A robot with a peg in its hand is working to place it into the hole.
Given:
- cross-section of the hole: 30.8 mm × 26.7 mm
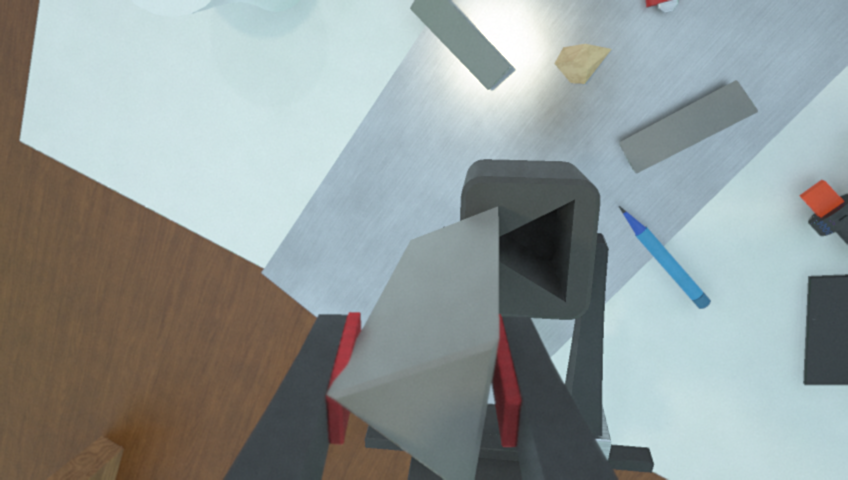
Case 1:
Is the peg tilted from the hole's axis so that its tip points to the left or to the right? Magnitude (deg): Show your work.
Tip at x=464, y=247
50 mm back along its center line: x=449, y=319
If it were straight, that would be at x=452, y=318
The difference has a component of 2.6 px to the left
At about 4.95 px/mm, that's 2.6 / 4.95 = 0.5 mm
Its tail end leans asin(0.5 / 50) = 1° that way, so its tip points to the right
So: 1° right
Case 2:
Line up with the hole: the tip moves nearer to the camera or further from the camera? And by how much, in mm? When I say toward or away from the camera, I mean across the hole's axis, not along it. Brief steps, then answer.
Tip at x=464, y=247, hole at x=538, y=250
Gap along the axis ≈ 2.0 mm
Pushed straight in, it lands at x=464, y=245
Its miss has a component of 9.6 px nearer to the camera
Scale that way ≈ 3.31 px/mm
Offset = 9.6 / 3.31 = 2.9 mm
So: 2.9 mm further
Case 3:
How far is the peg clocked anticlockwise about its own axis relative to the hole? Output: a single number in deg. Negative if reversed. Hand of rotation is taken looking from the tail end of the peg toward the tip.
-6
